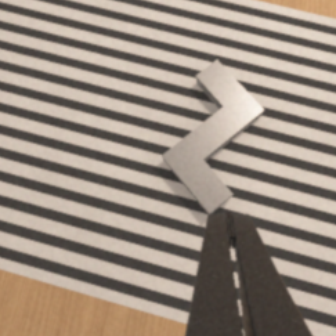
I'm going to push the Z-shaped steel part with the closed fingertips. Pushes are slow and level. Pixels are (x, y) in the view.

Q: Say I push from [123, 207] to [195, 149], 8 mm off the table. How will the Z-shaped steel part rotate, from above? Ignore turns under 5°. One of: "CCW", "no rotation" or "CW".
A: no rotation
